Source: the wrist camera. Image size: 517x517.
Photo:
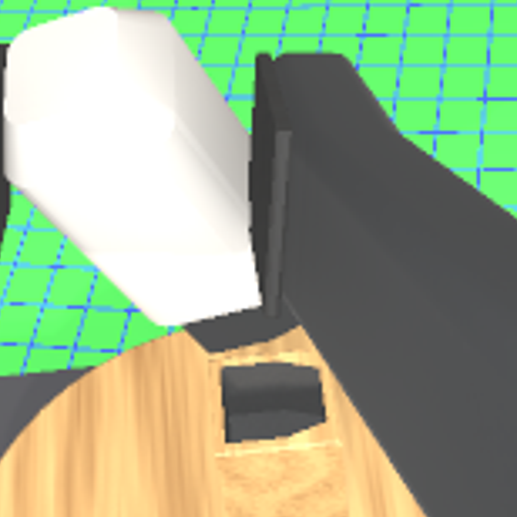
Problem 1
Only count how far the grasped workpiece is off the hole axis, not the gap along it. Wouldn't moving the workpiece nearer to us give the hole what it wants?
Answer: No

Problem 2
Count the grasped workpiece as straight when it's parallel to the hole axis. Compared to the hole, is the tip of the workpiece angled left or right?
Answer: Right.

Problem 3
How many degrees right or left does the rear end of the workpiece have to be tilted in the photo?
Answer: 17° right.

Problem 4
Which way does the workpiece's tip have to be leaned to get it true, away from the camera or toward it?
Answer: Toward

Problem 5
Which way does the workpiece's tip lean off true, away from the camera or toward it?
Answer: Away

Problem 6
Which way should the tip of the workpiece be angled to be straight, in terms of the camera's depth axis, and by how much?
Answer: Toward the camera, 5°
